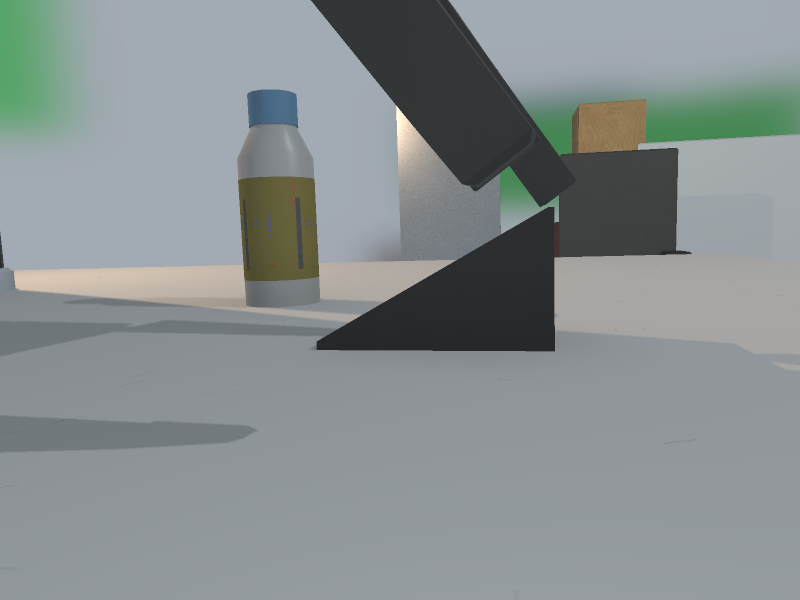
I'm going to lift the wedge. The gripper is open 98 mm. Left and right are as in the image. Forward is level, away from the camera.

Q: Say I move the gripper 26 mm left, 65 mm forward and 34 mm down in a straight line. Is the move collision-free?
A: No.
